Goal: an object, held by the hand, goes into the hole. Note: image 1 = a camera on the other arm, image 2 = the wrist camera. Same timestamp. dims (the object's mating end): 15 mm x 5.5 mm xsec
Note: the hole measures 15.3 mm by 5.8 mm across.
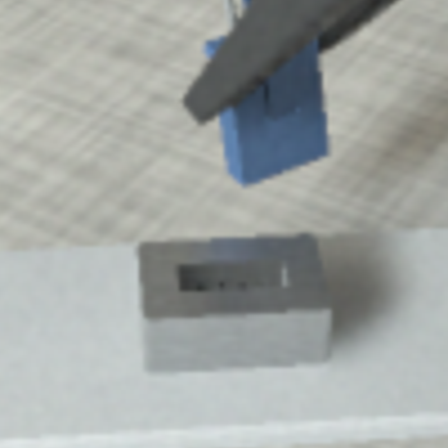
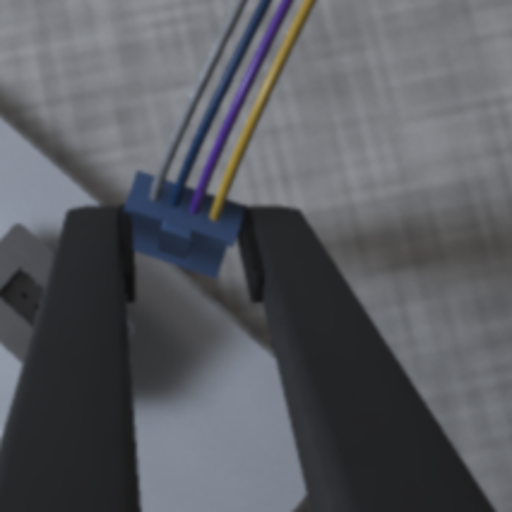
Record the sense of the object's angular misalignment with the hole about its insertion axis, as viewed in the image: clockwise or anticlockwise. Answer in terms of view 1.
anticlockwise
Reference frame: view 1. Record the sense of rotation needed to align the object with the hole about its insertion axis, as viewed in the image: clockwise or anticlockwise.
clockwise
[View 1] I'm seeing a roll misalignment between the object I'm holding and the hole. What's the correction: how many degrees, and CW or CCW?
22° CW
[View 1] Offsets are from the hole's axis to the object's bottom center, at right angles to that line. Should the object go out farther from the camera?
No
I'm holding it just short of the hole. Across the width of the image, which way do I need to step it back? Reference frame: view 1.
To the left.
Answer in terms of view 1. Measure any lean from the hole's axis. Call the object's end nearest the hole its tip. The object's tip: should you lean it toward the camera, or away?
away
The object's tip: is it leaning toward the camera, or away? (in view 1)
toward
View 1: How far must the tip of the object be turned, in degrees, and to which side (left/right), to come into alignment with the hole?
8 degrees, left
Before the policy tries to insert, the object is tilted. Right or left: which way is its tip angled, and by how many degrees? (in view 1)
Right, 8 degrees
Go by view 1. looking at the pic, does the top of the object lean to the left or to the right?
left
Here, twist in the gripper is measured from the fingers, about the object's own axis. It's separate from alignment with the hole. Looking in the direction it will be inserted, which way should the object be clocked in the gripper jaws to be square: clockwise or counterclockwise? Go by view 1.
Counterclockwise
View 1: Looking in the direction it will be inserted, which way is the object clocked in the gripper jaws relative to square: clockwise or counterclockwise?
Clockwise
